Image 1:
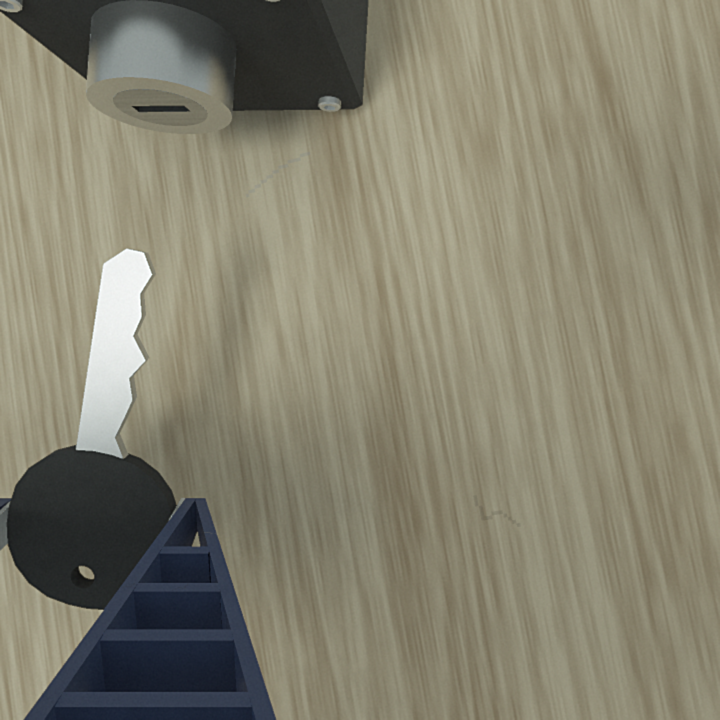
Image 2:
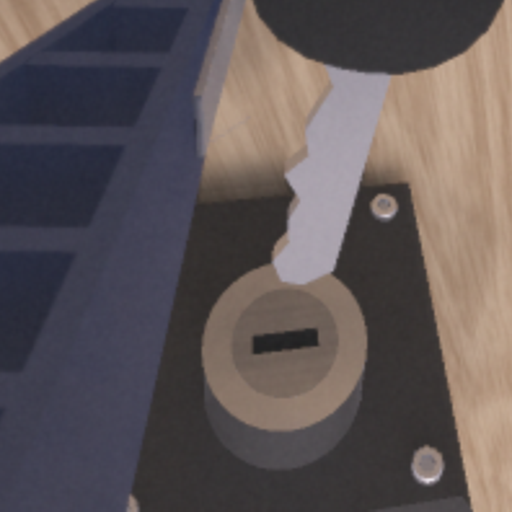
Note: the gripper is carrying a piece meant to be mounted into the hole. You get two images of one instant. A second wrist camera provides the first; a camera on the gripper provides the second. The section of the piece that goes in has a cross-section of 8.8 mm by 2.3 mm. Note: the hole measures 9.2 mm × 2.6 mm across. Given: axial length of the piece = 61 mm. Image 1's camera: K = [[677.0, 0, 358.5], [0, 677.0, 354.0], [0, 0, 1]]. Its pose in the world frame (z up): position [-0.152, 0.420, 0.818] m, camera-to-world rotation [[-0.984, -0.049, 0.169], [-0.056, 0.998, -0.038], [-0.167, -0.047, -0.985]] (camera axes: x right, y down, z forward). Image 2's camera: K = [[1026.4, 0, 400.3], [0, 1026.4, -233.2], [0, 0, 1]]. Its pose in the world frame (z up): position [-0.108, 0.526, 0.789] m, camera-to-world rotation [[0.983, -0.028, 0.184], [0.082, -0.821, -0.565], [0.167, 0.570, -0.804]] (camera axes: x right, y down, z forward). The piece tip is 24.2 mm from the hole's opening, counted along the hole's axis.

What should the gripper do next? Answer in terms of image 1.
Swing the piece's back end 5° right and 14° towards the camera, pivoting on its tip. Roll it 10° counterclockwise, as seen from its back end. Move the piece 2.1 mm right and 3.5 mm away from the camera. Then guide it straight in.
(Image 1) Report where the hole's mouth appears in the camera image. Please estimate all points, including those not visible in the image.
[161, 108]
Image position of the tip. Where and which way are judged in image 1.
[137, 251]
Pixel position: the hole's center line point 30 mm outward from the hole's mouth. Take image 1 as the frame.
[148, 291]
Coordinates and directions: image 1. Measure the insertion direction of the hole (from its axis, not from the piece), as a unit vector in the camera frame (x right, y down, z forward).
[0.06, -1.00, 0.04]
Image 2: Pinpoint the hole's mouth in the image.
[285, 341]
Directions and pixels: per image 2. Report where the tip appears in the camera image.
[293, 275]
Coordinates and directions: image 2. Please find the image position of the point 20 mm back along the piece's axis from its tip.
[327, 151]
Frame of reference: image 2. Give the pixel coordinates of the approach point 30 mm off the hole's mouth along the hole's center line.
[289, 217]
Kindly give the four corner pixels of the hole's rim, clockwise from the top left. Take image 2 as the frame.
[251, 335], [317, 327], [319, 346], [252, 355]
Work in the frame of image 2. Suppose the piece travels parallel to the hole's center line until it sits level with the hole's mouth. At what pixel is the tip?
[289, 371]
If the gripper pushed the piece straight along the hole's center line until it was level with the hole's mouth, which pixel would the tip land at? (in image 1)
[148, 98]
